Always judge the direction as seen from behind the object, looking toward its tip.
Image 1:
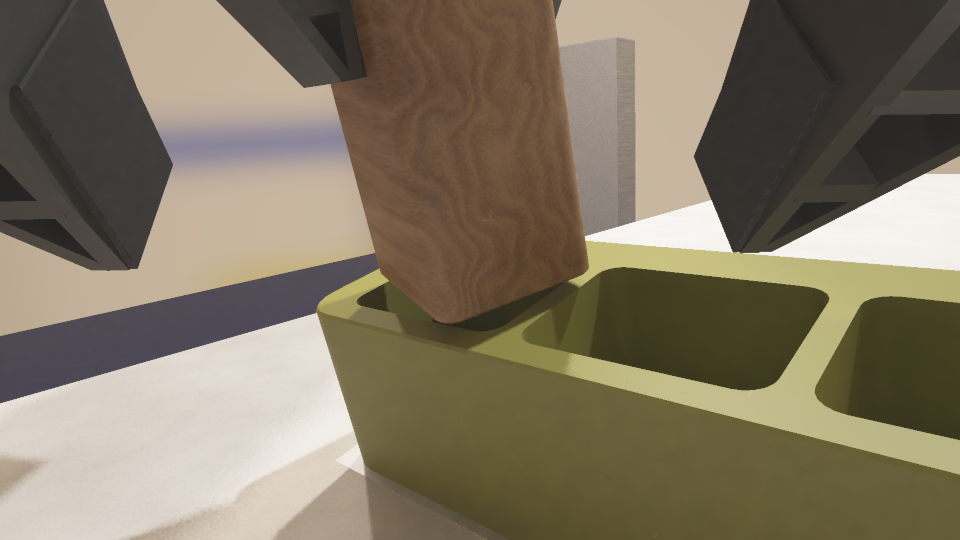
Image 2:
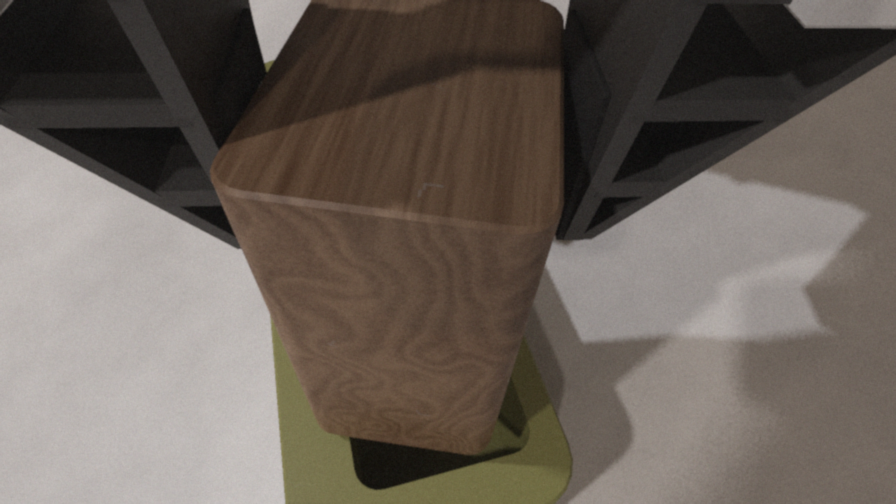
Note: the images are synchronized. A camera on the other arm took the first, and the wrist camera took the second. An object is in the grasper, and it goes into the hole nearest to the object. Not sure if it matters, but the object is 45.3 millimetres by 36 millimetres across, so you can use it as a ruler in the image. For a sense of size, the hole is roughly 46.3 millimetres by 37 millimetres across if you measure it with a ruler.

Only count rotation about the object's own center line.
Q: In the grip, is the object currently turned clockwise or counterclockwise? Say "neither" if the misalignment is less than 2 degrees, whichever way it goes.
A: clockwise
